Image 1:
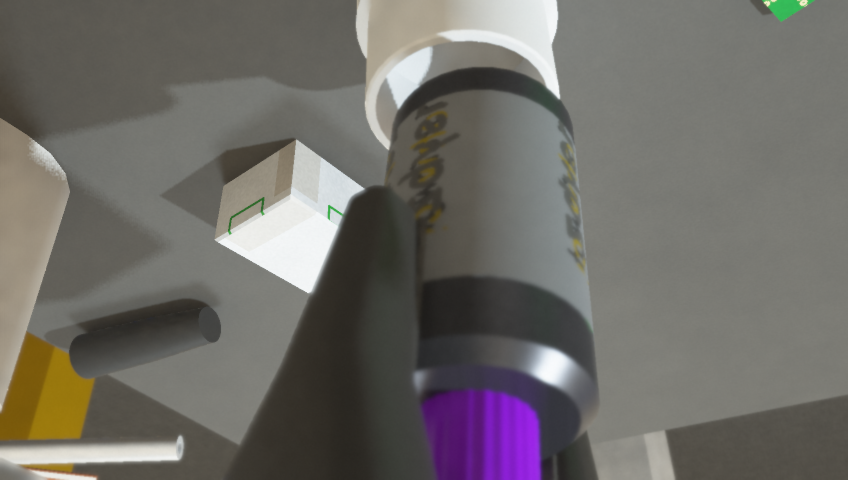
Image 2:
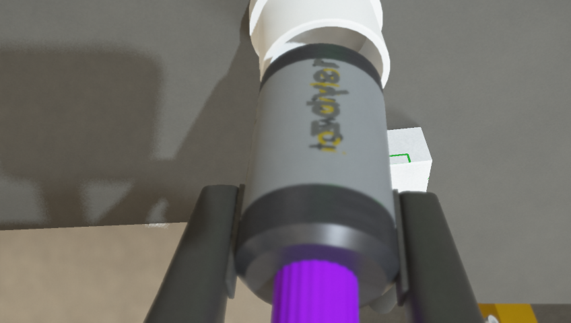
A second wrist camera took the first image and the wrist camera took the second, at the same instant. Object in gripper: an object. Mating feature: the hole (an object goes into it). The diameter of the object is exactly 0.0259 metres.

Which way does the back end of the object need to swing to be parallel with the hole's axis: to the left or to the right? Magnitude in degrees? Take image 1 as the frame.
right, 4 deg
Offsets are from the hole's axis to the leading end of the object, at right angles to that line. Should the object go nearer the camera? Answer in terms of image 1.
No
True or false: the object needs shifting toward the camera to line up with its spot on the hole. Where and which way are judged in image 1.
False
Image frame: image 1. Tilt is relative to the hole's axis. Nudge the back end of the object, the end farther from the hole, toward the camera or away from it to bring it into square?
Away from it
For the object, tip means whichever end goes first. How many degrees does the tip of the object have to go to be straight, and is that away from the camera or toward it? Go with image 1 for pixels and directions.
6°, toward the camera
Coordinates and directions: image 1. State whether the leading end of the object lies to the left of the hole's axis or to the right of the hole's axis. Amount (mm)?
right, 2.7 mm
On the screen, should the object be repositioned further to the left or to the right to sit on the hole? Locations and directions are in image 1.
It should be repositioned further to the left.
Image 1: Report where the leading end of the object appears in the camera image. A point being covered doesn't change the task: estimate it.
(481, 133)
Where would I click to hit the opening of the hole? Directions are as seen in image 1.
(462, 109)
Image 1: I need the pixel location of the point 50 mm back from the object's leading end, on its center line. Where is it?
(475, 451)
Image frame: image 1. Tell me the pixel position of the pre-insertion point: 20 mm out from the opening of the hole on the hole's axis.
(469, 210)
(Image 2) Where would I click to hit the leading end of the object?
(321, 88)
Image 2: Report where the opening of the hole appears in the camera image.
(325, 76)
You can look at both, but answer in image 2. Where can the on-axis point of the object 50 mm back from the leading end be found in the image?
(315, 302)
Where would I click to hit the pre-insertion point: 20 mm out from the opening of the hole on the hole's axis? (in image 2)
(336, 137)
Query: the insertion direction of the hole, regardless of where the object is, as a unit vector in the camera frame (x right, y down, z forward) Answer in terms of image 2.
[-0.07, -0.73, 0.68]
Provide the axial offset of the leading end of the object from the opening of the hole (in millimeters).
9.2 mm
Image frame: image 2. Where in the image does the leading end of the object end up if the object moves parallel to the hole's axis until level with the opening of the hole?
(316, 61)
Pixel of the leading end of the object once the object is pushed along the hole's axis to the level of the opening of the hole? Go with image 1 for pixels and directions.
(477, 88)
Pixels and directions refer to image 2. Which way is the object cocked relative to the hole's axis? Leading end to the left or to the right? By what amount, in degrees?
right, 7 deg
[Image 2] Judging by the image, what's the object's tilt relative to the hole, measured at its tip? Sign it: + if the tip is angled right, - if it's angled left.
7°
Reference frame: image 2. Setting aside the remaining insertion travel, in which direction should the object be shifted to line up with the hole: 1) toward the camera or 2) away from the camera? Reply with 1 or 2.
2
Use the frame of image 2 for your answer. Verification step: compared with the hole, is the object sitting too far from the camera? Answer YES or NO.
NO
